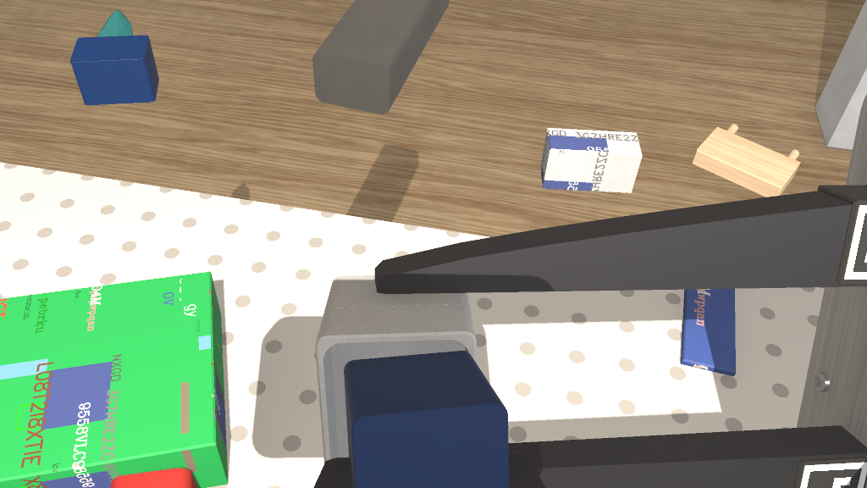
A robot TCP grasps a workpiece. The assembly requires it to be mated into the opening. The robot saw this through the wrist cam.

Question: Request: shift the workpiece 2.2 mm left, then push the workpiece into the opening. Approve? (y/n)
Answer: No. Tilt the workpiece's tail end 7° left and 8° farther from the camera, pivoting on its leading end. Then make that move, and guide it straight in.
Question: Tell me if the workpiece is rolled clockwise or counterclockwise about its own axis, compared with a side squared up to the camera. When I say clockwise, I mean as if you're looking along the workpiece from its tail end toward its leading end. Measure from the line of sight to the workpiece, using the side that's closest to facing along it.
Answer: clockwise
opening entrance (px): x=399, y=435
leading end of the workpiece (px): x=412, y=447
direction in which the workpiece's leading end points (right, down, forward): [-0.16, -0.17, 0.97]
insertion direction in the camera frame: [-0.03, -0.31, 0.95]
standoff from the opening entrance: 3.7 mm
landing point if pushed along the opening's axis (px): x=412, y=435
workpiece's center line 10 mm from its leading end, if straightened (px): x=412, y=484
